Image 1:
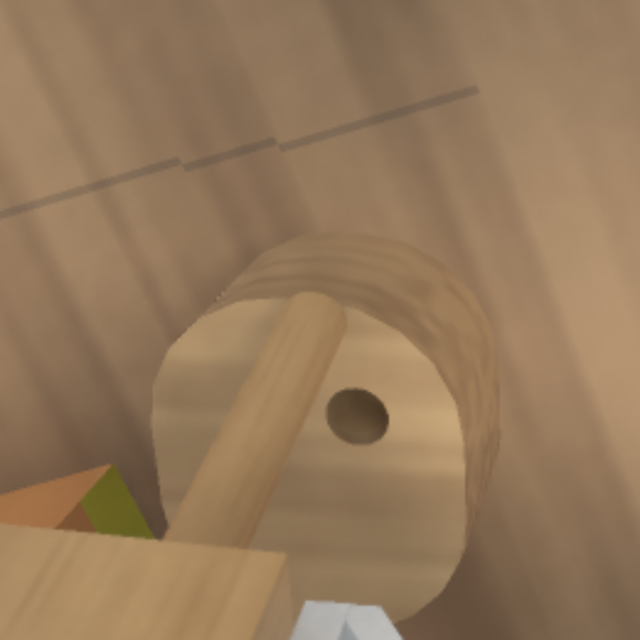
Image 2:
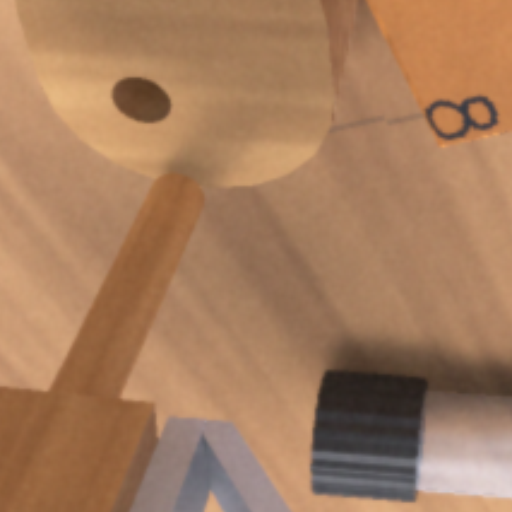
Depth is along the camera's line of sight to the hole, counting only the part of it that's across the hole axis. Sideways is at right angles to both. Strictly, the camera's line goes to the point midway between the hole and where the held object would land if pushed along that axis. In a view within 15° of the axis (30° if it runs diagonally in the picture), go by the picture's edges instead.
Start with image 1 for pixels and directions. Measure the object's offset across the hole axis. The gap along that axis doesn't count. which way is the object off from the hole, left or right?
left

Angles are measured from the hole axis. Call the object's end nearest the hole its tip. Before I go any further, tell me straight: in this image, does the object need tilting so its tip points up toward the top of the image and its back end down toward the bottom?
No

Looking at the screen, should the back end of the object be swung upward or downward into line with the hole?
upward

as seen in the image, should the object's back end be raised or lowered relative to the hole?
it should be raised.

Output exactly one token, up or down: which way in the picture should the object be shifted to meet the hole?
down

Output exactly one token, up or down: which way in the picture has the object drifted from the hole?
up

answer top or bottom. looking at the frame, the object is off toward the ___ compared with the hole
top
